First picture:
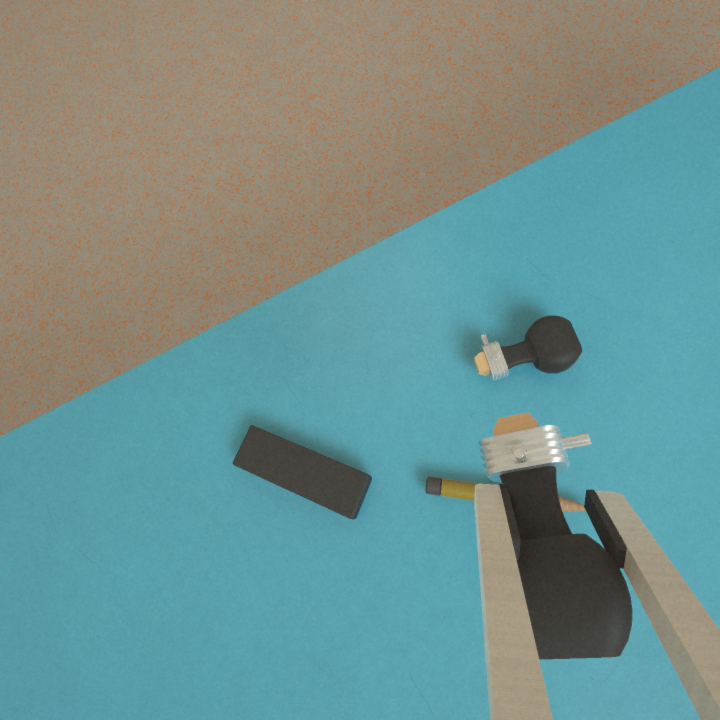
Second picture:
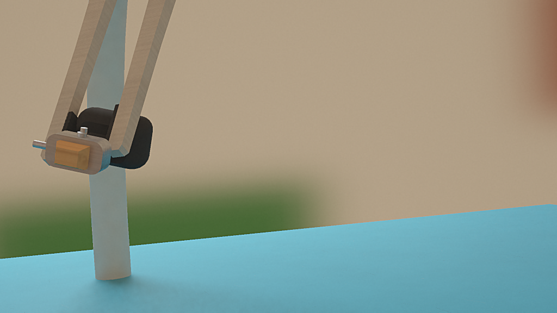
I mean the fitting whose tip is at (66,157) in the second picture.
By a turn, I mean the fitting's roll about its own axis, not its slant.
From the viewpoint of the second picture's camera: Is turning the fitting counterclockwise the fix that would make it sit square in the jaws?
Yes
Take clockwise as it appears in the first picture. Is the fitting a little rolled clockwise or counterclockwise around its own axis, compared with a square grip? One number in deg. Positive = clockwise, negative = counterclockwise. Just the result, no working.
-19.8
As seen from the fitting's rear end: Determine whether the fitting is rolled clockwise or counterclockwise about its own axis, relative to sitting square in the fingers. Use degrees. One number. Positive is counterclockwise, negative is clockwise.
19.8
